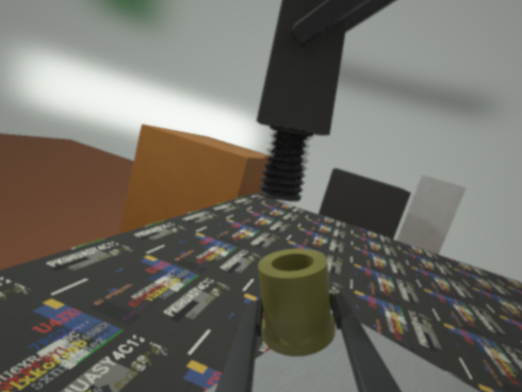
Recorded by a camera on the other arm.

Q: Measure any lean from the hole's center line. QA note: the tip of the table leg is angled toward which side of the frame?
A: Left
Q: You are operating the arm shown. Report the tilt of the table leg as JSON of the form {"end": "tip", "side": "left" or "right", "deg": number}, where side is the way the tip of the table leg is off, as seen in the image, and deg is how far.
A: {"end": "tip", "side": "left", "deg": 15.6}
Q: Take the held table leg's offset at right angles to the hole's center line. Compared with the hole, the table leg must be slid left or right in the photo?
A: Right
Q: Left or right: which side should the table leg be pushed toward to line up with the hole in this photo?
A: right
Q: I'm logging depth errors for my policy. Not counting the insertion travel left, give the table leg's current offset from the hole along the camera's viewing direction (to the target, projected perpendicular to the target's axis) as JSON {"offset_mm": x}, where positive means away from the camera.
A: {"offset_mm": -3.2}
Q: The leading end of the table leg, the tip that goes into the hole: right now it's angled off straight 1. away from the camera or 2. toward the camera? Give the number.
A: 2
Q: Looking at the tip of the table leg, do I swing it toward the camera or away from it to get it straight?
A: Away
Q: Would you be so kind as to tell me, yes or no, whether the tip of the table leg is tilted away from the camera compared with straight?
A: No
